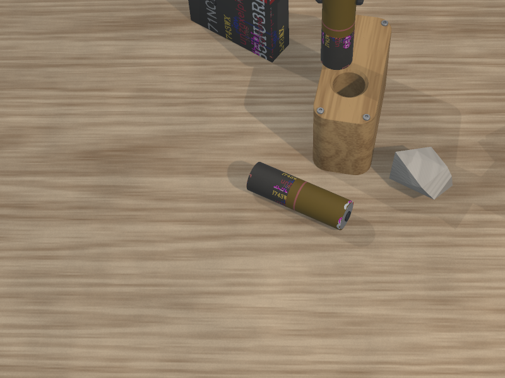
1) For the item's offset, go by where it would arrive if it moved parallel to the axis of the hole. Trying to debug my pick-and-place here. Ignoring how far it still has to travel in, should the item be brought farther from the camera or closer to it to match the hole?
Closer
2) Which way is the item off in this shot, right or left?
It's off to the left.
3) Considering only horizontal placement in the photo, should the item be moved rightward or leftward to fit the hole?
It should be moved rightward.
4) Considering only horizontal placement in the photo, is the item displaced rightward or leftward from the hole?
It's displaced leftward.
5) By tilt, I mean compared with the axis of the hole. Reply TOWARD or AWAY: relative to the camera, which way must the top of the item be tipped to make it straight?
TOWARD
